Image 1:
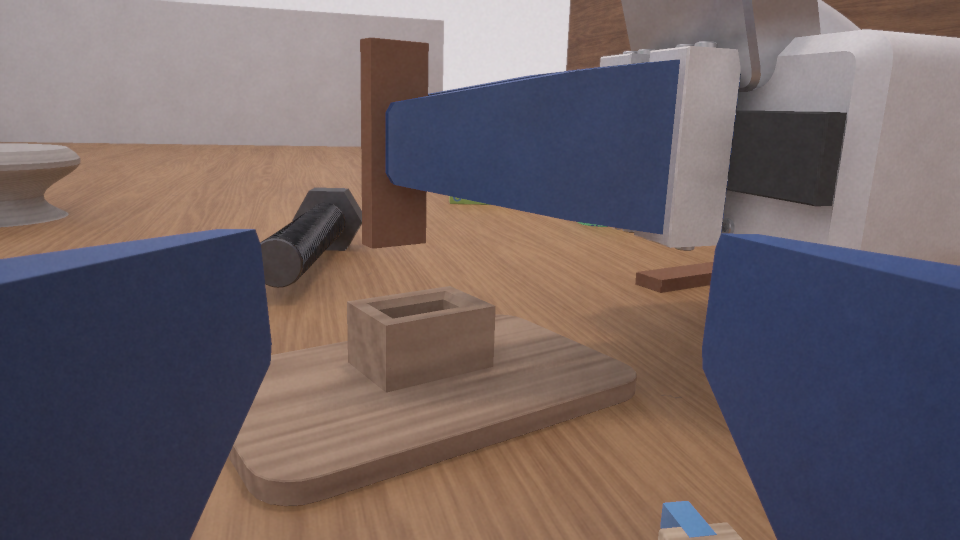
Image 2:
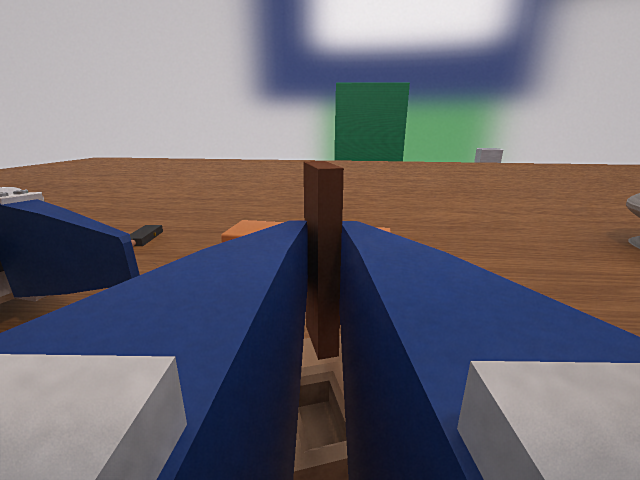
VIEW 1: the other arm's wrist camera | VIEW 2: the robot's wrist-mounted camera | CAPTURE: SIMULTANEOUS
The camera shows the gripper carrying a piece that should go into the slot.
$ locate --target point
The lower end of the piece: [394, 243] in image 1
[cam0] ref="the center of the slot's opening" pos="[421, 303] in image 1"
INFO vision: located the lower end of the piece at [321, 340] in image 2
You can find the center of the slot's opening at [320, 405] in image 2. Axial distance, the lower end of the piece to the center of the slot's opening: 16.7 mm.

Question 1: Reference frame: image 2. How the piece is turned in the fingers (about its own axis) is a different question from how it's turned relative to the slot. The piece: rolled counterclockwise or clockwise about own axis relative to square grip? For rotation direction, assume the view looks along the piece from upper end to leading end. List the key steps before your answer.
Across its leading end, its midline runs from [311, 342] to [330, 339]
Square in the fingers, that would run from [311, 340] to [331, 340]
So it's rolled about 15° counterclockwise
=> Counterclockwise
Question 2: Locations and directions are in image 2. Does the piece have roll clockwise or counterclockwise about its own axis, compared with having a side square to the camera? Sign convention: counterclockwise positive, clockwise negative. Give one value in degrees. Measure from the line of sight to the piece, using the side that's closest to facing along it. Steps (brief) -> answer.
Across its leading end, its midline runs from [311, 342] to [330, 339]
Square to the camera, that would run from [311, 340] to [331, 340]
So it's rolled about 15° counterclockwise
=> 15
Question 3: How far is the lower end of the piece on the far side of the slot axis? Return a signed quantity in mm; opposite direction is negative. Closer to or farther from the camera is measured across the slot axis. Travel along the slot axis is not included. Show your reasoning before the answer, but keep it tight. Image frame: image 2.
Image 2: leading end at [321, 340], slot at [320, 405]
Image 1: leading end at [394, 243], slot at [421, 303]
Let g be the gap along the axis, d the offset away from image 2's camera, and s the offset to the right in image 2
s ≈ 0.2 mm
In image 2 it looks 16.8 mm out along the axis: 0.69 g + 0.73 d = 16.8
In image 1 it looks 15.5 mm out along the axis: 0.96 g - 0.08 d + 0.28 s = 15.5
Solving: g = 16.7 mm, d = 7.2 mm
=> 7.2
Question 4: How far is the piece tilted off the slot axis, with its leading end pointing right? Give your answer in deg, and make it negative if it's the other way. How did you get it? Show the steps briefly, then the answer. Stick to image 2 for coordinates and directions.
Leading end at [321, 340]
50 mm back along its center line: [321, 164]
If it were straight, that would be at [322, 164]
The difference has a component of 1.1 px left
At about 4.21 px/mm, that's 1.1 / 4.21 = 0.3 mm
Its upper end leans asin(0.3 / 50) = 0° that way
=> 0
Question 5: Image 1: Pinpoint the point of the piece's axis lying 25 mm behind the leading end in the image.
[394, 146]
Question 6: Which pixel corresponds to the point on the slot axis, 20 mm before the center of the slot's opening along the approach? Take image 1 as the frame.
[421, 230]
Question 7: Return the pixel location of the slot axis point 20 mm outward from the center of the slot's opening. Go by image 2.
[320, 347]
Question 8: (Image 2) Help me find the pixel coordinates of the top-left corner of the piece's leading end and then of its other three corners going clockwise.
[306, 326], [324, 324], [339, 356], [318, 360]
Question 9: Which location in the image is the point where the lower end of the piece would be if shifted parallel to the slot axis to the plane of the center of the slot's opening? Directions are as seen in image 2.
[320, 386]
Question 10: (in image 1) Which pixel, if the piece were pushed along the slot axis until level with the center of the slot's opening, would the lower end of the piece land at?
[394, 305]
